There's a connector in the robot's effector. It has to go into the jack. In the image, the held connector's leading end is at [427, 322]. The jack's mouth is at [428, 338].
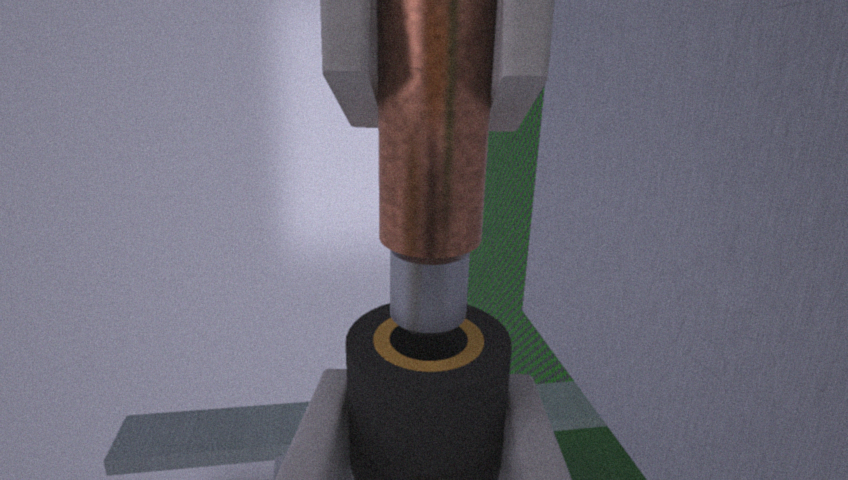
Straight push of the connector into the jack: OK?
Yes. It's lined up and straight, so guide it straight in.
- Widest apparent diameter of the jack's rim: 78 px
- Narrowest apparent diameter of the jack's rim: 43 px
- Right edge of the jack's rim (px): [467, 339]
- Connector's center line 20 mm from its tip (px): [431, 196]
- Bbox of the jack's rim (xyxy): [389, 318, 467, 361]
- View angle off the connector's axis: 59°
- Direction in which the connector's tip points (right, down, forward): [-0.02, 0.92, 0.39]
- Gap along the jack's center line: 2.8 mm
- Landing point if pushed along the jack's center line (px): [427, 338]
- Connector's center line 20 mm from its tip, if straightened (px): [430, 196]
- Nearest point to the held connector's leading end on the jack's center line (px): [429, 322]
